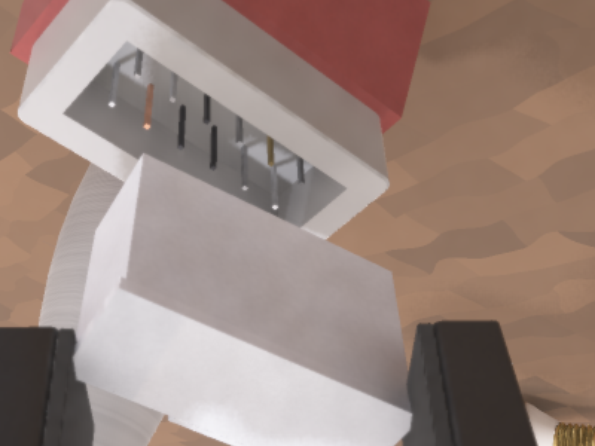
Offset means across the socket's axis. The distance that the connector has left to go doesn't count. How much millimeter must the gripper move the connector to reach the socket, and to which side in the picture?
5 mm to the left

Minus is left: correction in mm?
-5 mm

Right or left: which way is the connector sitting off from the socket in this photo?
right

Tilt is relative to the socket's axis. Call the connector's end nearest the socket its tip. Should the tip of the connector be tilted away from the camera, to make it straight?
No

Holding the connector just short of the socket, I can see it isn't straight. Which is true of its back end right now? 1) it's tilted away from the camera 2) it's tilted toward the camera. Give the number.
2

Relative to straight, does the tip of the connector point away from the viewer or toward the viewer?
away

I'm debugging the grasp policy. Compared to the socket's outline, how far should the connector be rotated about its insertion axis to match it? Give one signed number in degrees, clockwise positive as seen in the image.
10°

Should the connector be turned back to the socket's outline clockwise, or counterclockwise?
clockwise

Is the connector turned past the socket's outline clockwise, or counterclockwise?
counterclockwise

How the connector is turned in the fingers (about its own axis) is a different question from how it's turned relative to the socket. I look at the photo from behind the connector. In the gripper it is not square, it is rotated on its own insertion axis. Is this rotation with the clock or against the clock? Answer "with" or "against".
with

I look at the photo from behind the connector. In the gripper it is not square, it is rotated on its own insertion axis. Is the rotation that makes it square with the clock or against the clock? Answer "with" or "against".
against

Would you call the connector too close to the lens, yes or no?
No

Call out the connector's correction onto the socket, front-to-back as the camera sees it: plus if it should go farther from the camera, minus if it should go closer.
-7 mm
